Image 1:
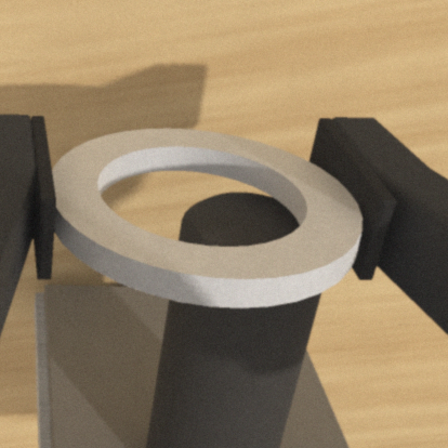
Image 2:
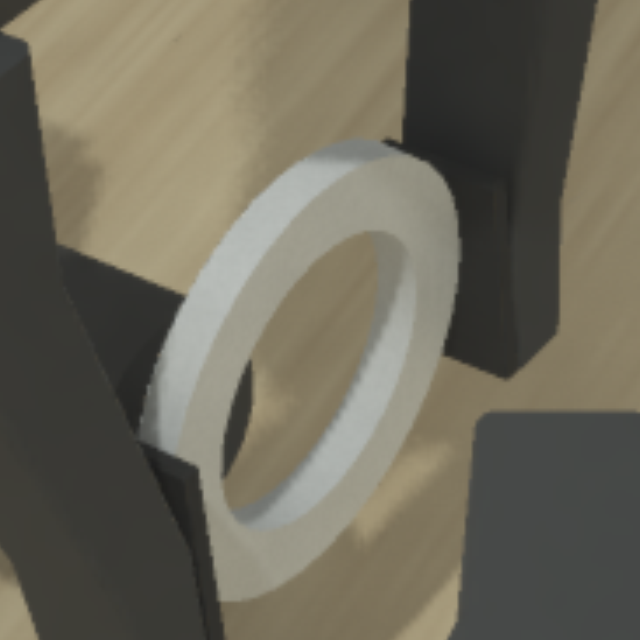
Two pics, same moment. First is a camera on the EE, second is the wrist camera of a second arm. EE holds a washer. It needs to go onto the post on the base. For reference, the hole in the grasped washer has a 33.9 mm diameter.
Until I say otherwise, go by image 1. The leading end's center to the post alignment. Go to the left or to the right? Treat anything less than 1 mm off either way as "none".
right

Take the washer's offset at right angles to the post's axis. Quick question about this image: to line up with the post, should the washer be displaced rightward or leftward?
It should be displaced rightward.

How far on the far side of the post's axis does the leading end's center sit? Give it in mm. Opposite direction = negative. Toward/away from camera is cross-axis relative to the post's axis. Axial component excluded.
-6.3

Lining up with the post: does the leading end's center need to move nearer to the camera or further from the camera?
further

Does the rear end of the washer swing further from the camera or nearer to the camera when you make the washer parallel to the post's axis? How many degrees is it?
5° nearer

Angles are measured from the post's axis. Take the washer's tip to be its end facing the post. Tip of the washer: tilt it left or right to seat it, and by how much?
Left by 2°

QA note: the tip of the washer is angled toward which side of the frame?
Right
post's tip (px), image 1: (256, 226)
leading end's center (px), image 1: (196, 217)
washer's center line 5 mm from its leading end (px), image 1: (199, 191)
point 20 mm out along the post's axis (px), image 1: (277, 126)
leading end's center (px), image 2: (282, 362)
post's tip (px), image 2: (189, 430)
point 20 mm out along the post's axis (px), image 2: (345, 498)
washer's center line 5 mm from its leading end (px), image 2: (321, 381)
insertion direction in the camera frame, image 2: [-0.79, -0.33, 0.51]
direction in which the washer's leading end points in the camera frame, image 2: [-0.80, -0.40, 0.45]
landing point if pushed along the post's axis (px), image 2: (255, 351)
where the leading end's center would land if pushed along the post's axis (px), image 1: (193, 234)
